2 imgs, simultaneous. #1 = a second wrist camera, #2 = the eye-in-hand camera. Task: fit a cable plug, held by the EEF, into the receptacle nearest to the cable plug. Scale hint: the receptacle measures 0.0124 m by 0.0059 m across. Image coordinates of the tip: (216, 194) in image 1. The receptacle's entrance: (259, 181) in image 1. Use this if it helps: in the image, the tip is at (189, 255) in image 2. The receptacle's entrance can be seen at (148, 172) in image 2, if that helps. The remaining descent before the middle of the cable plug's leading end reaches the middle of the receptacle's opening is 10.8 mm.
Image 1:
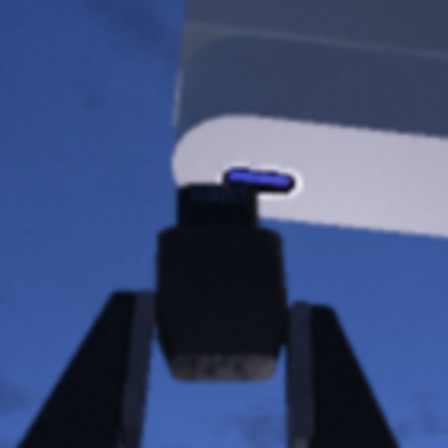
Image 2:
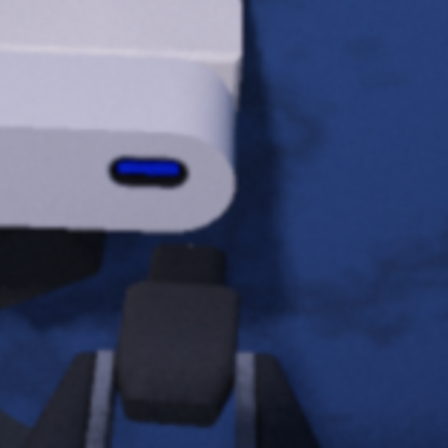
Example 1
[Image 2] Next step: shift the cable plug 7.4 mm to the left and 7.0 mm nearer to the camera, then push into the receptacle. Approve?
No. Swing the cable plug's tail end 4° to the right, pivoting on its tip. Roll it 3° clockwise, as seen from its tail end. Then make that move, and guide it straight in.
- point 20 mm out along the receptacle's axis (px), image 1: (258, 280)
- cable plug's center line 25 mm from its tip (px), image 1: (222, 339)
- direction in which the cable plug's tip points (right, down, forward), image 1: [-0.04, -0.79, 0.61]
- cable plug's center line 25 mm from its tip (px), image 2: (173, 386)
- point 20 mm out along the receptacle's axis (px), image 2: (140, 266)
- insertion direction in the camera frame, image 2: [0.03, -0.80, 0.60]
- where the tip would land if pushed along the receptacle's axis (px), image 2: (191, 207)
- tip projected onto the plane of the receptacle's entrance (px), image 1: (219, 142)
